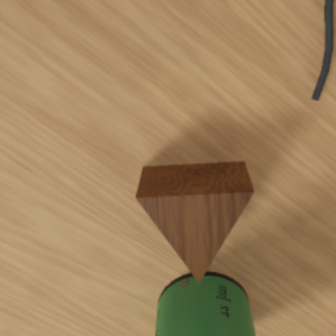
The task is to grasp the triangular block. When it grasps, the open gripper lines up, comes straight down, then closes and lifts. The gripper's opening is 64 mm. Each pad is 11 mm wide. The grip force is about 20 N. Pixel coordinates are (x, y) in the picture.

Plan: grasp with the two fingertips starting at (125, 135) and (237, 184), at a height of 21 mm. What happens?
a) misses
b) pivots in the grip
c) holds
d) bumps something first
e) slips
d
